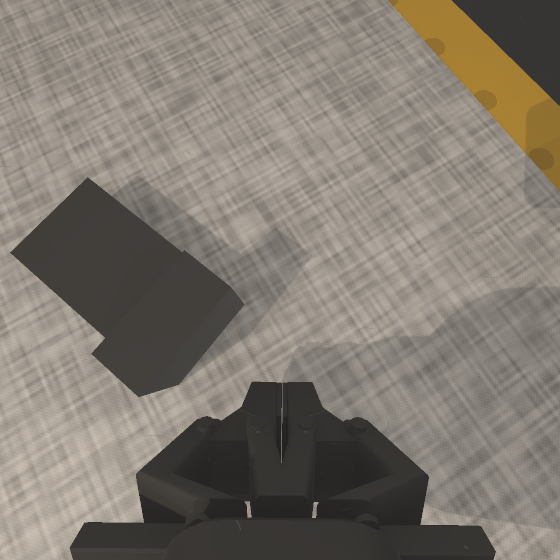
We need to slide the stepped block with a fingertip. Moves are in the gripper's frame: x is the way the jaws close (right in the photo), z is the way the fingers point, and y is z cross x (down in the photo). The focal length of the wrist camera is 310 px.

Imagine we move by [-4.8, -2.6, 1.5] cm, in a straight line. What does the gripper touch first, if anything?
The stepped block

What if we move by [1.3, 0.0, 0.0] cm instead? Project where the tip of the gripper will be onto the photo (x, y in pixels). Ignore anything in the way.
[316, 408]

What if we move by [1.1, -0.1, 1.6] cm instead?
[309, 379]

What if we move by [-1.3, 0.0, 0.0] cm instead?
[248, 408]
